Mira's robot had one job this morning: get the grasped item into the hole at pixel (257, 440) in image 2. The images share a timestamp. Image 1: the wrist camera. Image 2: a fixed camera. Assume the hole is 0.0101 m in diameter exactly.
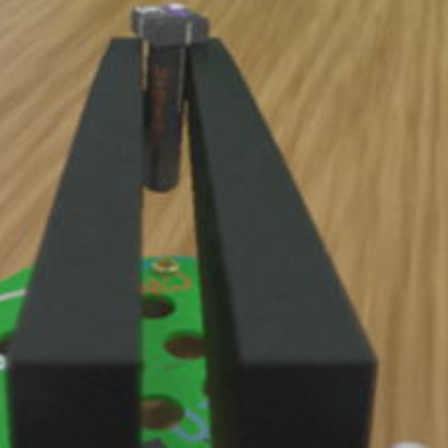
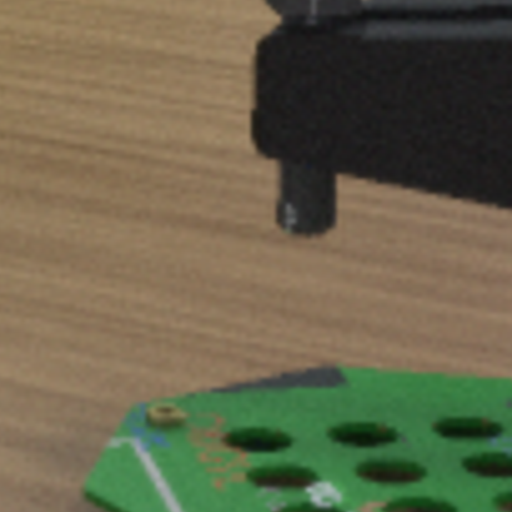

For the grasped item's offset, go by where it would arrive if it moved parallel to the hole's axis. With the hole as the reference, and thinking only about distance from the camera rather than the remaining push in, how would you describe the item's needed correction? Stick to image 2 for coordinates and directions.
Further from the camera

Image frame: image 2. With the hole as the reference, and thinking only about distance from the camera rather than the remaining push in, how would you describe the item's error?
Closer to the camera than the target

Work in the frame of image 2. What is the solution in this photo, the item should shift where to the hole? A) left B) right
A

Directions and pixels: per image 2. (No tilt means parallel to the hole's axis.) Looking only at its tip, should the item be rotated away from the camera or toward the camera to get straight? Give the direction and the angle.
Away from the camera, 2.6°

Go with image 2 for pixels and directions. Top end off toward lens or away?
away
